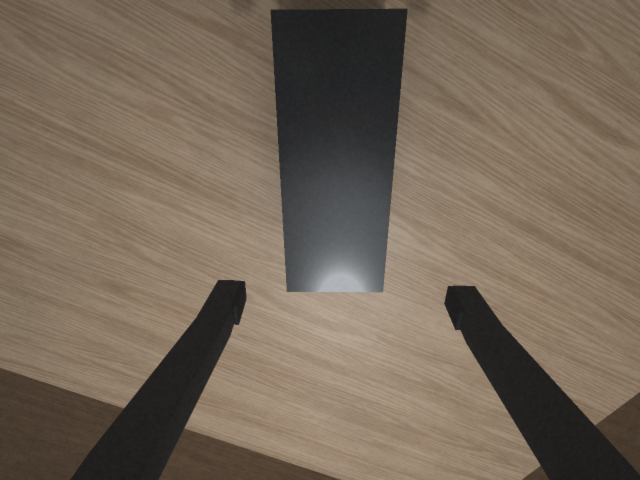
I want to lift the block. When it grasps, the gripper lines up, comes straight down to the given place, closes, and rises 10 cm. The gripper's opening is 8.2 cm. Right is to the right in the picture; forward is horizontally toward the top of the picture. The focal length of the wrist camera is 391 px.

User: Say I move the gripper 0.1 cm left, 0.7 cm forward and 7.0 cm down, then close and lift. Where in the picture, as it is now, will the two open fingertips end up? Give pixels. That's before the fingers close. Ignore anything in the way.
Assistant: (266, 206) and (412, 209)

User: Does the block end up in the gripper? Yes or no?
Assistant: Yes

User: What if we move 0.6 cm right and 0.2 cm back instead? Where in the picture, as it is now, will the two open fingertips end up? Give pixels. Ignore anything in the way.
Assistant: (261, 294) and (459, 299)

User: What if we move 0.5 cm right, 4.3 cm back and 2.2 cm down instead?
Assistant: (271, 331) and (430, 335)
